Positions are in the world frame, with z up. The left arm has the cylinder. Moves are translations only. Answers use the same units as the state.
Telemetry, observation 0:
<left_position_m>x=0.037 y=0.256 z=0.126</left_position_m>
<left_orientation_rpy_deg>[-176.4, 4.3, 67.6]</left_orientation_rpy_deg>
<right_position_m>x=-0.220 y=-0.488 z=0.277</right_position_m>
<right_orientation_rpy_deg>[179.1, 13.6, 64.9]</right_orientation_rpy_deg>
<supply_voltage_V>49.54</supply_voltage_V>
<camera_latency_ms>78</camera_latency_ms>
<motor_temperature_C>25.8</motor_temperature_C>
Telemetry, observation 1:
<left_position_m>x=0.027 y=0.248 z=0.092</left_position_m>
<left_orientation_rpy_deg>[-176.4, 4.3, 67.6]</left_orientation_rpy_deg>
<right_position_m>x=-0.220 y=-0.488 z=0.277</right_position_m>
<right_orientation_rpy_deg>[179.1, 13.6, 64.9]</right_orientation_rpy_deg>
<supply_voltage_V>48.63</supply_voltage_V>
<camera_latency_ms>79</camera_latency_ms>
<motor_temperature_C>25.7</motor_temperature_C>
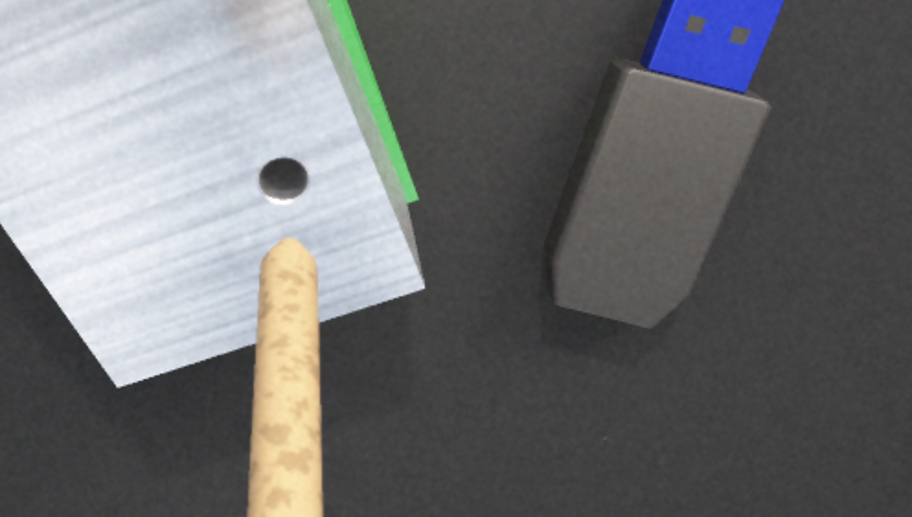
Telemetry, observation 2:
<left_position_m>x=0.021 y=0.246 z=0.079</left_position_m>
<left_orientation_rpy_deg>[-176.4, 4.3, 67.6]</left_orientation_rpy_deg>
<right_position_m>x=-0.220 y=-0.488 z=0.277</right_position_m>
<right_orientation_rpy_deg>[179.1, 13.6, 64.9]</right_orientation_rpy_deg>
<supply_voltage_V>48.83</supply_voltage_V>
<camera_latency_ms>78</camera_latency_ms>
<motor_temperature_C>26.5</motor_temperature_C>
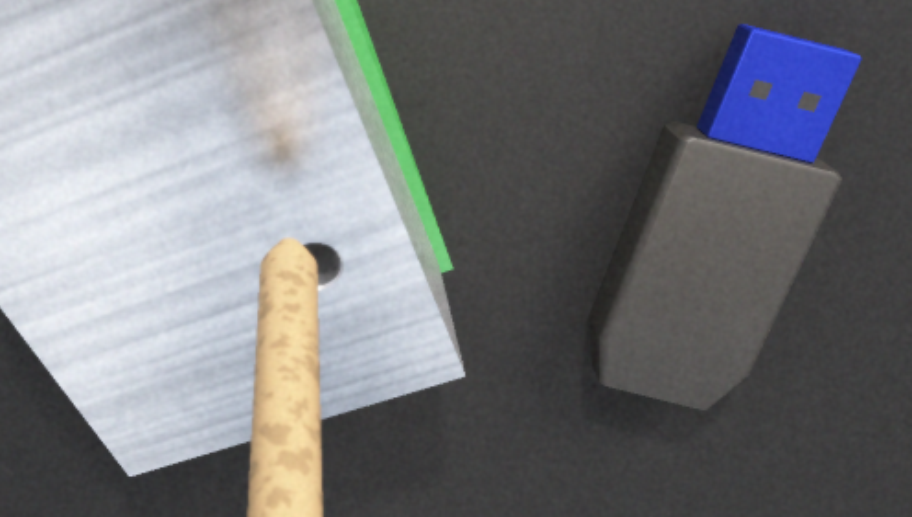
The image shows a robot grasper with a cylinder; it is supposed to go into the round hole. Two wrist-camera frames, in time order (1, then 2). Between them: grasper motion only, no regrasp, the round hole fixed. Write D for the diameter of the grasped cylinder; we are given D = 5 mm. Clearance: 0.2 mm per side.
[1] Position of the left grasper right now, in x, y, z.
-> x=0.021 y=0.246 z=0.079
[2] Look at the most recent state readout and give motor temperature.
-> 26.5 C
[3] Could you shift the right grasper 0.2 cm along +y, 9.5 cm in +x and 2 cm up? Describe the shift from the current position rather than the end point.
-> x=0.095 y=0.002 z=0.020
